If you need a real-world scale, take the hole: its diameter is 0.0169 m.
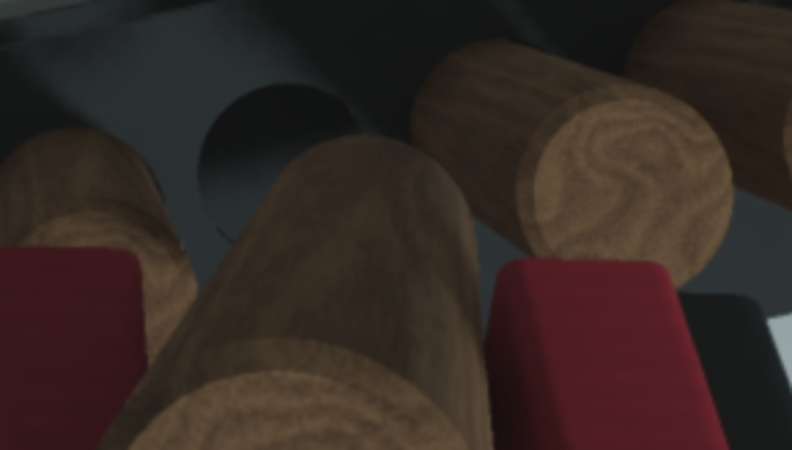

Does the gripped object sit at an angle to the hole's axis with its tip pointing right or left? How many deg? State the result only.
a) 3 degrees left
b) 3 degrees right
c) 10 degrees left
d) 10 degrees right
d

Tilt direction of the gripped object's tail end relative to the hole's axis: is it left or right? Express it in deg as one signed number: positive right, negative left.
-10

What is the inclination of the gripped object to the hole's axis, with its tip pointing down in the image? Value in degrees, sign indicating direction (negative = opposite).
1

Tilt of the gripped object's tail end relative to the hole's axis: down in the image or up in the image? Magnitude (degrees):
Up, 1 degree

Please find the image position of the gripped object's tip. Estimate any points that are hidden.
(365, 241)

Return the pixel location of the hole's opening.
(287, 173)

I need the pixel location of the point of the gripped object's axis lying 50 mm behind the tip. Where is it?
(335, 358)

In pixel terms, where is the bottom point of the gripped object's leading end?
(365, 335)

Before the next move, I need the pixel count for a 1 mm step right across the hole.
10.7

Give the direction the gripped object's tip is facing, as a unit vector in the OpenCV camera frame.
[0.18, 0.03, 0.98]

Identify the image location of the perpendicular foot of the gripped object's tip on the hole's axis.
(356, 247)

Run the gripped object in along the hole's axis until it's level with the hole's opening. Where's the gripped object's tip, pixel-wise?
(295, 169)
